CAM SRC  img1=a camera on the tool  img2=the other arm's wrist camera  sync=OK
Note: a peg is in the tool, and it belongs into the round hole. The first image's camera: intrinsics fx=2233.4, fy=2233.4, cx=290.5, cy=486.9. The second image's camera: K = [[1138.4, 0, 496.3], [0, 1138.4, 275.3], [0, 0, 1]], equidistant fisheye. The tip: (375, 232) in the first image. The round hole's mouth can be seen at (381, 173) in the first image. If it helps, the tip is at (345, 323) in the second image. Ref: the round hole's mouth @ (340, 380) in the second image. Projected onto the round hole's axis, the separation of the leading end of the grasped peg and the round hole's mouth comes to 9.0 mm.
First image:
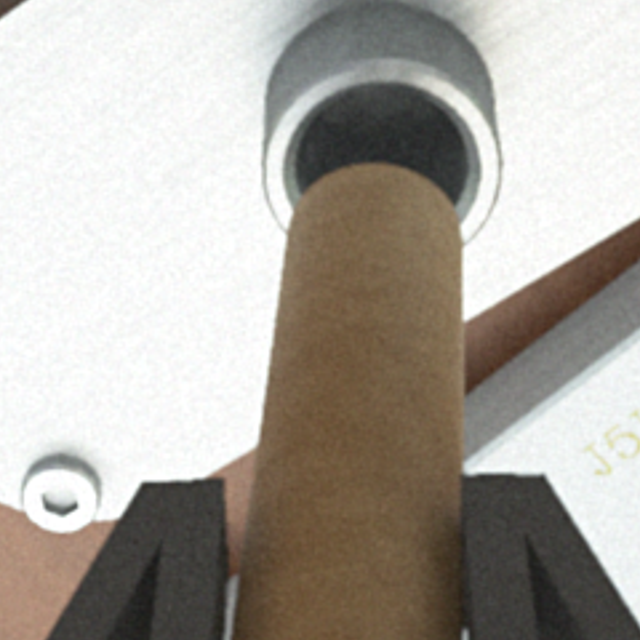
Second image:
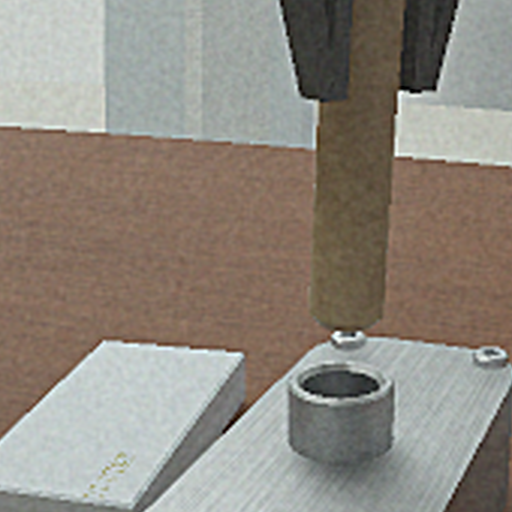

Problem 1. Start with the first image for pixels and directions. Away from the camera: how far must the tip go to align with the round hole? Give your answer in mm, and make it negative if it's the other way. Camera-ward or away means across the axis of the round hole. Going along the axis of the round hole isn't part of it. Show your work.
The first image: tip at (375, 232), round hole at (381, 173)
The second image: tip at (345, 323), round hole at (340, 380)
Let g be the gap along the axis, d the offset away from the first image's camera, and s the offset to the right in the first image
s ≈ -0.6 mm
In the first image it looks 3.6 mm out along the axis: 0.45 g + 0.9 d = 3.6
In the second image it looks 8.2 mm out along the axis: 0.92 g + 0.31 d - 0.24 s = 8.2
Solving: g = 8.9 mm, d = -0.5 mm
Answer: 0.5
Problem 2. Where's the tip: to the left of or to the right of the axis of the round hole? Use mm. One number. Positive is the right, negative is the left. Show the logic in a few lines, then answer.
Tip at (375, 232), round hole at (381, 173)
Gap along the axis ≈ 9.0 mm
Pushed straight in, it lands at (372, 168)
Its miss has a component of 8.8 px to the left
Scale that way ≈ 15.3 px/mm
Offset = 8.8 / 15.3 = 0.6 mm
Answer: -0.6
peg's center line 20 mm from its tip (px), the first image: (363, 405)
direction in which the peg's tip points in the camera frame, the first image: [0.06, -0.57, 0.82]
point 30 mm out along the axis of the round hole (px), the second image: (342, 181)
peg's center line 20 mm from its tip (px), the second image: (352, 188)
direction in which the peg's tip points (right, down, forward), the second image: [-0.08, 0.96, 0.27]
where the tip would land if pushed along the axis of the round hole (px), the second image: (345, 380)
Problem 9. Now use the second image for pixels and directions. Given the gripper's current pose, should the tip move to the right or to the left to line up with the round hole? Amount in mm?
0.7 mm left
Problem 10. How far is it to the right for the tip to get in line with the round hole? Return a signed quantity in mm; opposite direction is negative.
-0.7
